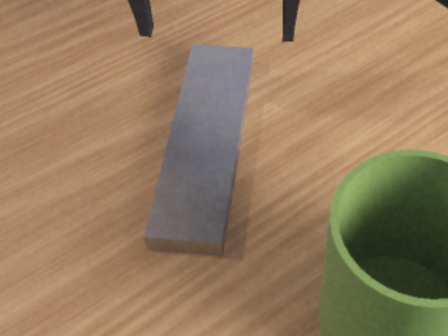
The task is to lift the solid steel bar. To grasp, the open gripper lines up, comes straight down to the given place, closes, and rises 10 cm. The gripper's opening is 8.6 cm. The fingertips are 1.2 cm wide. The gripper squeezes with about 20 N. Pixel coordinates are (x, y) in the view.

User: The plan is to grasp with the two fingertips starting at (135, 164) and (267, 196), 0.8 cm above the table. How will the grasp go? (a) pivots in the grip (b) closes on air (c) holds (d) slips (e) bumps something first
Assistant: a
